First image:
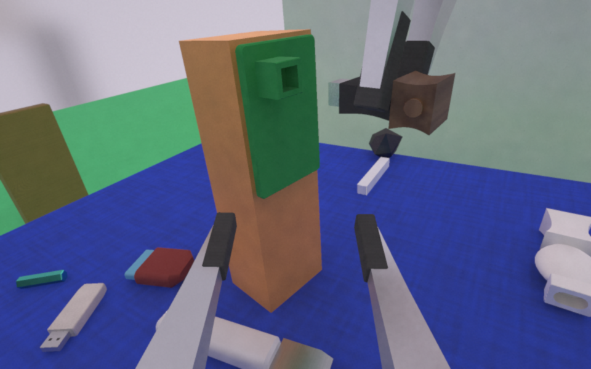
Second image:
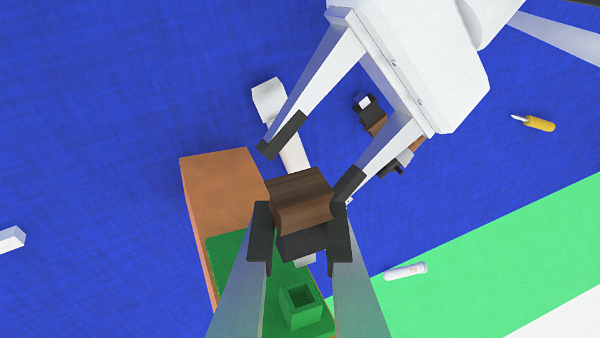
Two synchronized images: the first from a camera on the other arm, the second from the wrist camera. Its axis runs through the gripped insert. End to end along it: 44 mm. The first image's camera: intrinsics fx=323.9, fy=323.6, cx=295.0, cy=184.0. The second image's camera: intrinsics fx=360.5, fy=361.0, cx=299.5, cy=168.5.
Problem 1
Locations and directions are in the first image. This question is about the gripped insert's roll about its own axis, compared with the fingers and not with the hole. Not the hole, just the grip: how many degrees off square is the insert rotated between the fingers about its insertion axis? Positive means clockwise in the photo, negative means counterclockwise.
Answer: -22°

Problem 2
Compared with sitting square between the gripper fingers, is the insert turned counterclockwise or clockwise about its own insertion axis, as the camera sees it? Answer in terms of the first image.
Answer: Counterclockwise

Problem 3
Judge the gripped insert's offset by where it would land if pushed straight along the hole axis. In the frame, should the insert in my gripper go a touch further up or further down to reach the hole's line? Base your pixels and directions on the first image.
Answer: up

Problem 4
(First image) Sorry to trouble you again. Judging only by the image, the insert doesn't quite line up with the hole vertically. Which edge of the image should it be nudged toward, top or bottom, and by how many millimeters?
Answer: Top, 3.5 mm

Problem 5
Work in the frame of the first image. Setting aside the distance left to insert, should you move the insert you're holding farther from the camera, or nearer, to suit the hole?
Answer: Nearer

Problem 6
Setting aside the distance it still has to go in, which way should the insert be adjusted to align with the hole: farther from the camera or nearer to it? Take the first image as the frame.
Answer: Nearer

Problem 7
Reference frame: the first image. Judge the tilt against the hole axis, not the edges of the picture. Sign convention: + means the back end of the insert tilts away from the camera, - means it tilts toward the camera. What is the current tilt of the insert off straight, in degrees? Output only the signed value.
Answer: +7

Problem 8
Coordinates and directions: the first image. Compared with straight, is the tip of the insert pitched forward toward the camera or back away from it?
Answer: The tip is pitched forward toward the camera.

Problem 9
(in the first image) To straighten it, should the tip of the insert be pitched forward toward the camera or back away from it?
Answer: The tip should be pitched back away from the camera.
